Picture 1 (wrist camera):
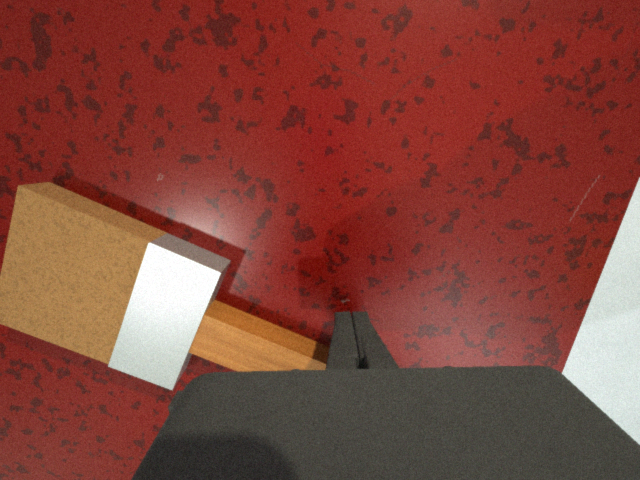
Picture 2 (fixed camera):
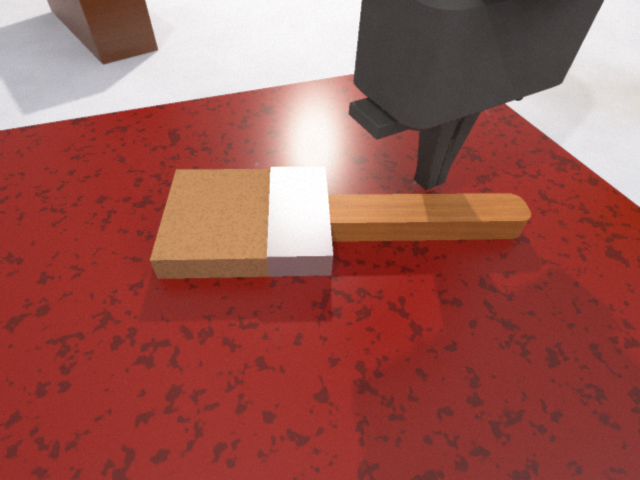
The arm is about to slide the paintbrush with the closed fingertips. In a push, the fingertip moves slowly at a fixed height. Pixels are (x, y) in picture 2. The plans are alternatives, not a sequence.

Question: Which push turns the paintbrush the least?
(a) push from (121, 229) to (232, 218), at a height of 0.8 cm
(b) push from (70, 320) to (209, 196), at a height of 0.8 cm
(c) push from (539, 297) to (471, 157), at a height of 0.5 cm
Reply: (a)

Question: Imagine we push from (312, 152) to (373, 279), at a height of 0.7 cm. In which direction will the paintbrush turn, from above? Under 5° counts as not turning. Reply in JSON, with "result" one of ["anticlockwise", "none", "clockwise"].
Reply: {"result": "clockwise"}

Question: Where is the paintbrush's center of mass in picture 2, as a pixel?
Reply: (311, 217)

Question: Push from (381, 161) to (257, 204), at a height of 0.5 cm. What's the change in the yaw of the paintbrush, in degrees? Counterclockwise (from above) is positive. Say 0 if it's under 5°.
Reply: 23

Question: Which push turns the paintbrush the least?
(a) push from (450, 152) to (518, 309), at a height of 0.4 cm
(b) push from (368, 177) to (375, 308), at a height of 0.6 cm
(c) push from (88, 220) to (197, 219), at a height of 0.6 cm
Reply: (c)

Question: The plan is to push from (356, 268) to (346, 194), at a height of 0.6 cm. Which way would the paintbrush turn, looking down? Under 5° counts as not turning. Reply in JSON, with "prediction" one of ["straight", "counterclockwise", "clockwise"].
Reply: {"prediction": "counterclockwise"}
